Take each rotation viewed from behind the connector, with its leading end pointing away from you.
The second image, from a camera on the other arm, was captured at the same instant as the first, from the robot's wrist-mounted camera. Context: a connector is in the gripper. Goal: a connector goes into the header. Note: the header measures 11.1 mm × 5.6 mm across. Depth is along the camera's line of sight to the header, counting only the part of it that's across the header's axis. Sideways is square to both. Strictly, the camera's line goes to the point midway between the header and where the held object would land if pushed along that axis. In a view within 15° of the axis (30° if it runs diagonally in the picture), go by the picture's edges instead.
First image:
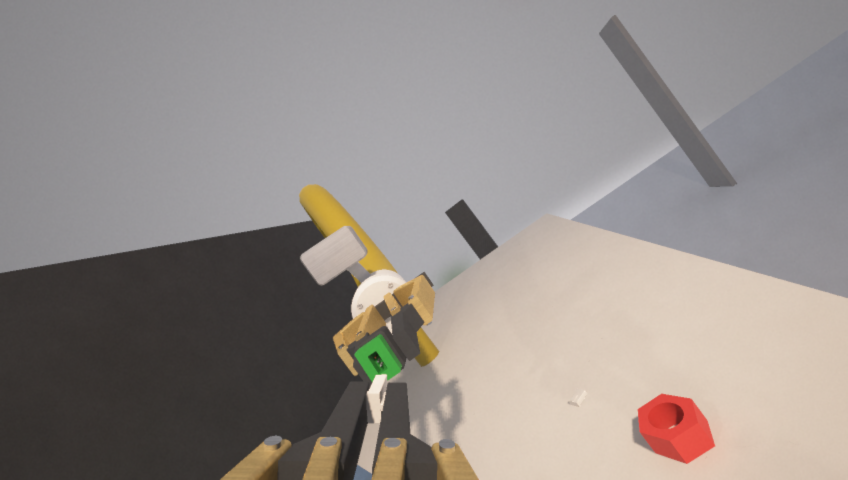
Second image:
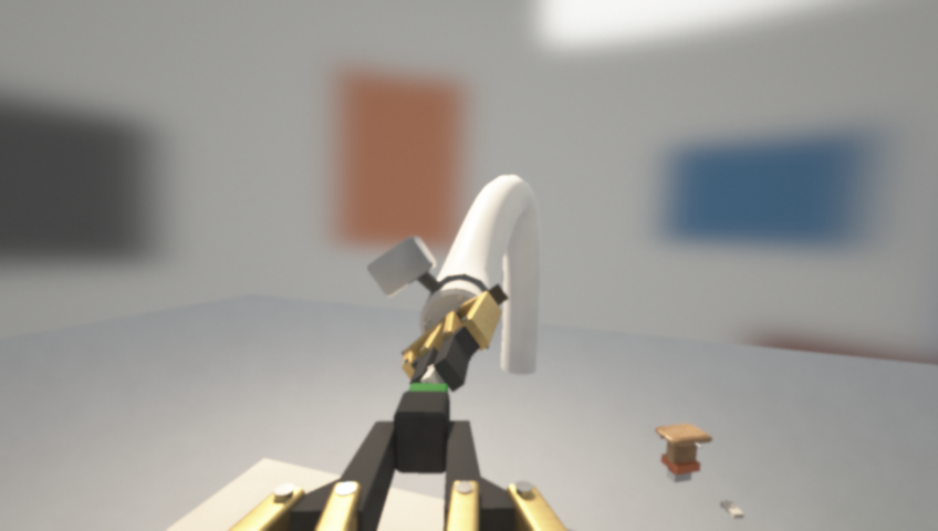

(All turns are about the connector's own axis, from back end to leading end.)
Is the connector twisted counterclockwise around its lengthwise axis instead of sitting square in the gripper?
yes
